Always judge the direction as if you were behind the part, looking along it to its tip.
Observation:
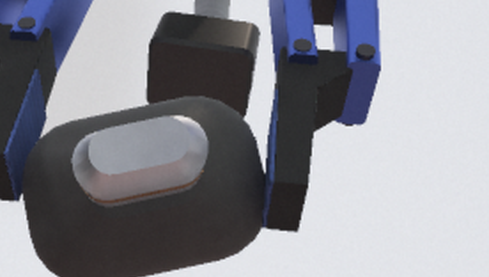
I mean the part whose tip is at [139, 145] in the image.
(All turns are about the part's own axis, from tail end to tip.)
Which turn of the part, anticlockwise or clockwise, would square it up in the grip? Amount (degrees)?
anticlockwise, 19 degrees
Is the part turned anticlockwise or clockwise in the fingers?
clockwise
